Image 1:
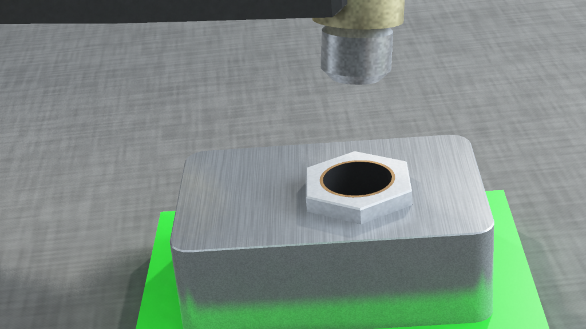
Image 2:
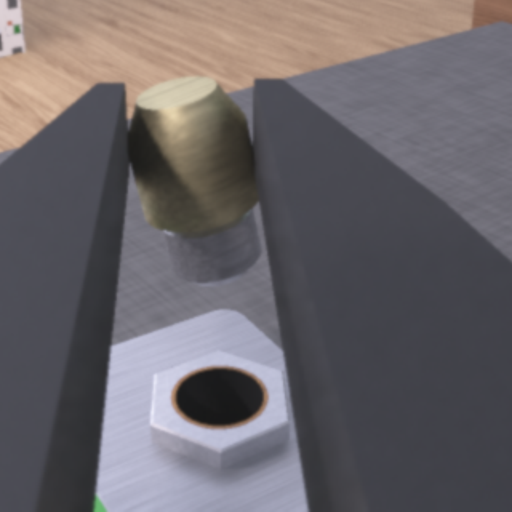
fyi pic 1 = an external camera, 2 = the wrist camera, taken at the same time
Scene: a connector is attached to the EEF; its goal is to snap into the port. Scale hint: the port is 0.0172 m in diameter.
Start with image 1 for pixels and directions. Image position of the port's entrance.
(357, 178)
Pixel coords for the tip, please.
(355, 78)
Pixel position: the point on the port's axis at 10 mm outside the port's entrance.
(355, 142)
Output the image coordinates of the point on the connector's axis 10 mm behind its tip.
(357, 36)
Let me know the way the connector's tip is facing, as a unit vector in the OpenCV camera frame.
[-0.02, 0.95, 0.32]
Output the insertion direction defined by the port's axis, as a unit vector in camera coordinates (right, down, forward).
[0.08, 0.88, 0.48]
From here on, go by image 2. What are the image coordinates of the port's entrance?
(219, 396)
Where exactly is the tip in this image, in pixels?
(219, 268)
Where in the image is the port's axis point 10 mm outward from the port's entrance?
(218, 352)
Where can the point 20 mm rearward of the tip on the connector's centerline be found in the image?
(195, 171)
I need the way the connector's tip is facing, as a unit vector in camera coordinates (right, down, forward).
[0.21, 0.90, 0.38]
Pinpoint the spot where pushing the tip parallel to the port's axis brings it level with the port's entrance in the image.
(221, 391)
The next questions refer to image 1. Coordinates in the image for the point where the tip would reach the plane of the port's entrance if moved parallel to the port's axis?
(360, 179)
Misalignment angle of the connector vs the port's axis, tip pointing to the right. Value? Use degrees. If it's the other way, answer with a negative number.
-5
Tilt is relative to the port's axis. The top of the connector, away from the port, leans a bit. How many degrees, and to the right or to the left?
5° to the right
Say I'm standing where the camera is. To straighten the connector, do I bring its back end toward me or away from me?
Toward
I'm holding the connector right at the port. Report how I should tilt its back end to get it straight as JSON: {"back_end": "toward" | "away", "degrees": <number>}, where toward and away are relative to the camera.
{"back_end": "toward", "degrees": 10}
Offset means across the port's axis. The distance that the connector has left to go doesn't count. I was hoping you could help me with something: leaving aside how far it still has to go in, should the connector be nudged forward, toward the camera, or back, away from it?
back
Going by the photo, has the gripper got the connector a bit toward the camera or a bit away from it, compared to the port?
A bit toward the camera, 0.9 mm.
